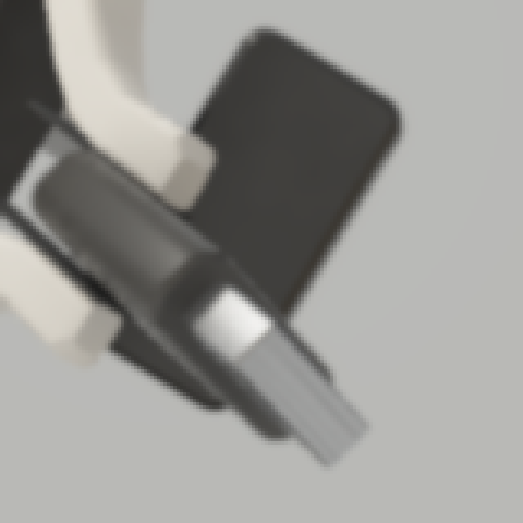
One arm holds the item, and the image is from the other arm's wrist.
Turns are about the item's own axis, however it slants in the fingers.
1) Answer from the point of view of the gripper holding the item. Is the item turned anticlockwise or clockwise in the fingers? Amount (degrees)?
Anticlockwise, 17°
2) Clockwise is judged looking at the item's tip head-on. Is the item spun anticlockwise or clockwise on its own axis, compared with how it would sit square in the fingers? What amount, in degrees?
Clockwise, 17°
